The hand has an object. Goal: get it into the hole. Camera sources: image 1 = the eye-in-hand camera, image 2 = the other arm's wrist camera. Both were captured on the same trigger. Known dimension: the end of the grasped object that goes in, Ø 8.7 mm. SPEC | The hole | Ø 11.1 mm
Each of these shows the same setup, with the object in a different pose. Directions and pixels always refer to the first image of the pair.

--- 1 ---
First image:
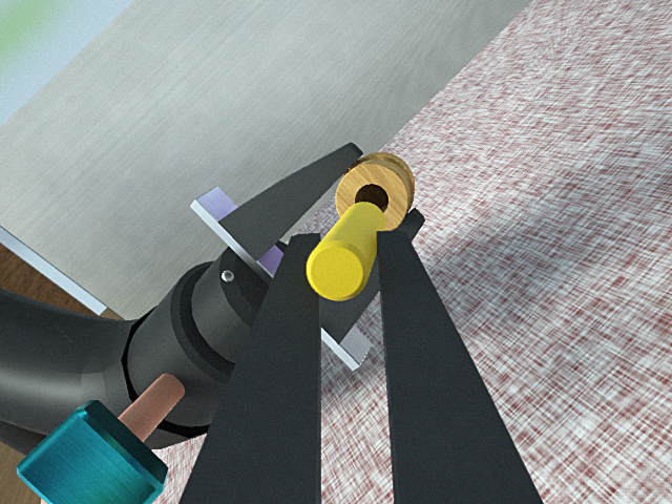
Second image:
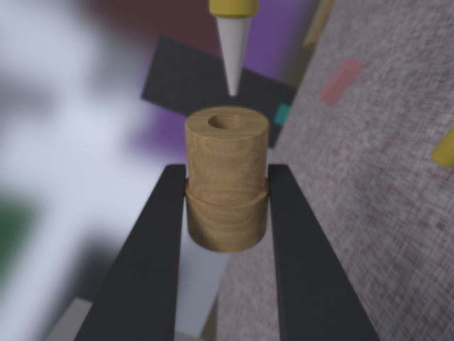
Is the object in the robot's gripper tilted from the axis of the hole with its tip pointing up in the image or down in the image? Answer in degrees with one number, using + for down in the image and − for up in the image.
0

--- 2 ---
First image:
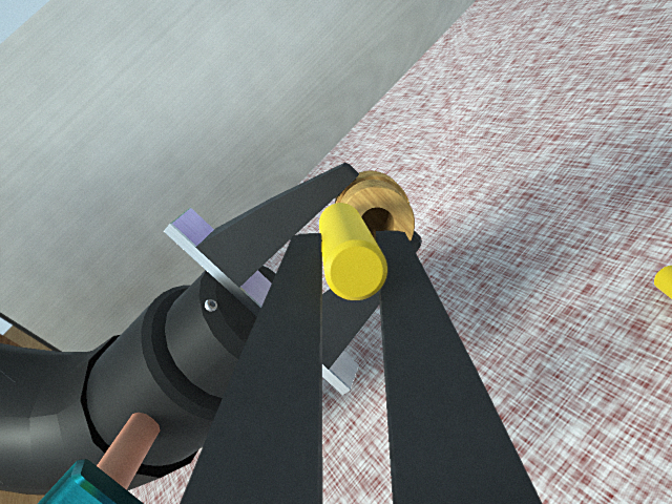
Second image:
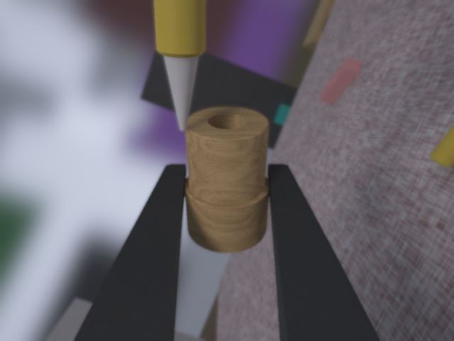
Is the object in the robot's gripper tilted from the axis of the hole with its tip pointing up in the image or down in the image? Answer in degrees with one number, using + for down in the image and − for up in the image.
0

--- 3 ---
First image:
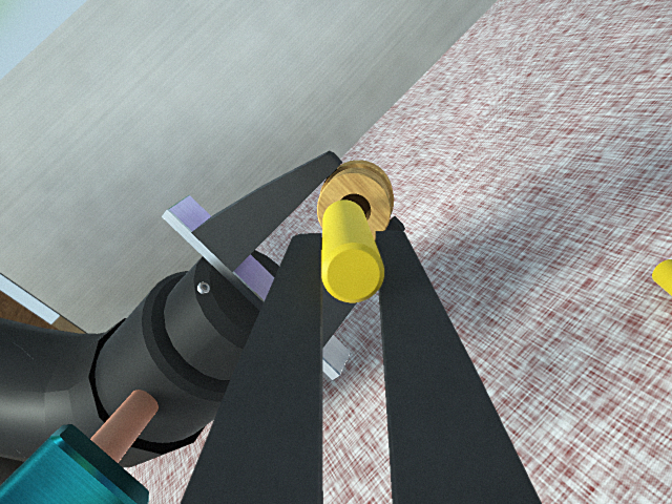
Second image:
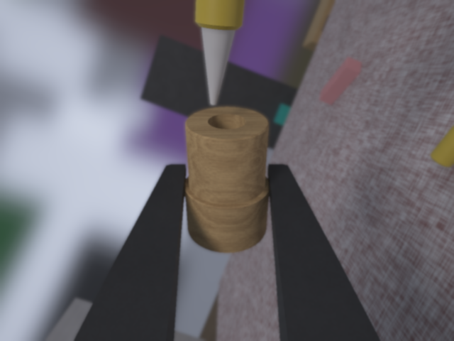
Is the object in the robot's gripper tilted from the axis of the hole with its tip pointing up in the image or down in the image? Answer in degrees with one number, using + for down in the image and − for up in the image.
-1

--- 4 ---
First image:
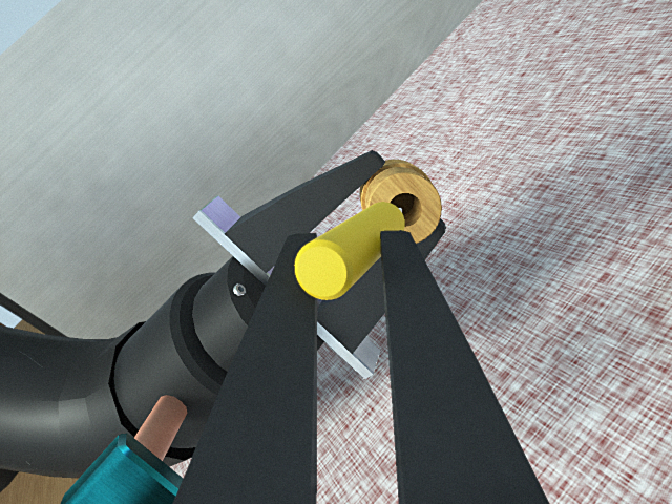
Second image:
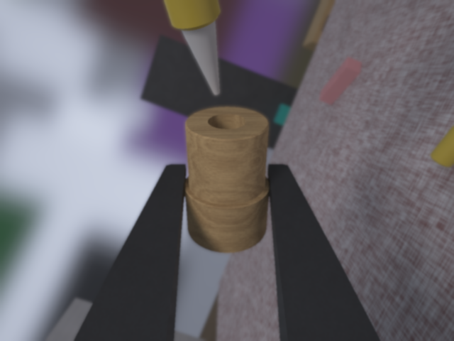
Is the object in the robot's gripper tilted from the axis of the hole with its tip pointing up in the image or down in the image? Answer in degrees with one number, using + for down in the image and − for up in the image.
0

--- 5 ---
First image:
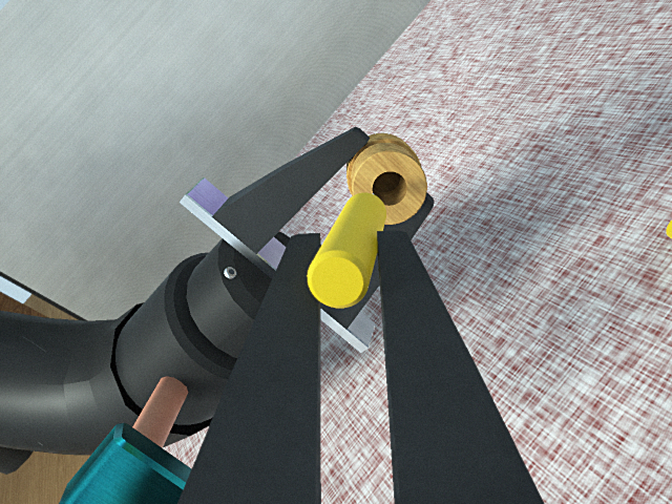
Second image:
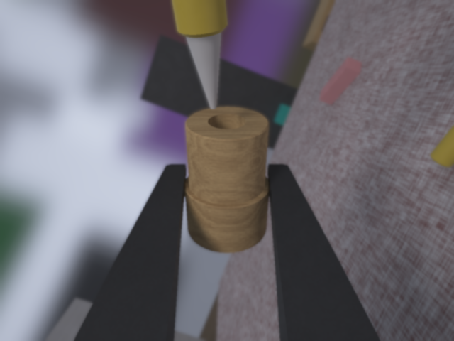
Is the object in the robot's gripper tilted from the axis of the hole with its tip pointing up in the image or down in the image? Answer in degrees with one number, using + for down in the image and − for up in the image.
-1

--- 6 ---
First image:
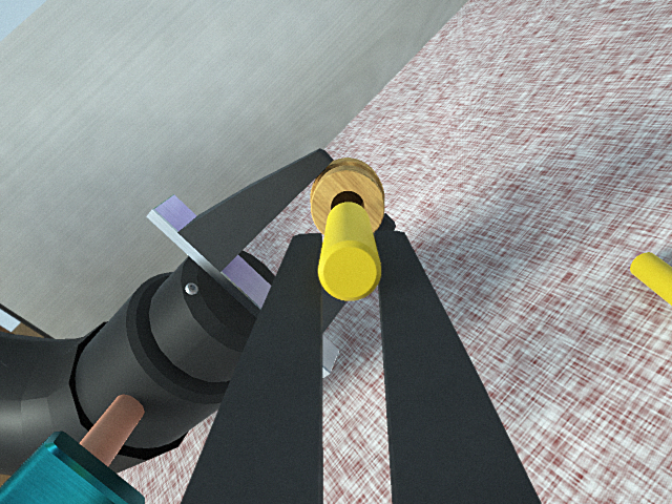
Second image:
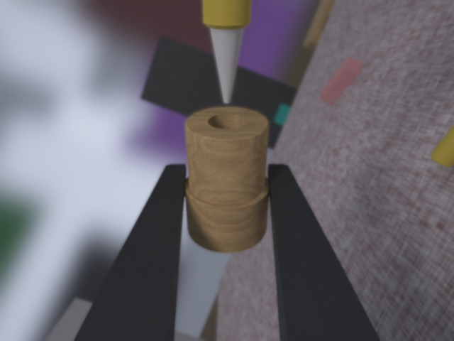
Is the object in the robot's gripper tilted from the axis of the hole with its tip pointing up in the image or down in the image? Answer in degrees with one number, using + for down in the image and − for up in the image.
0
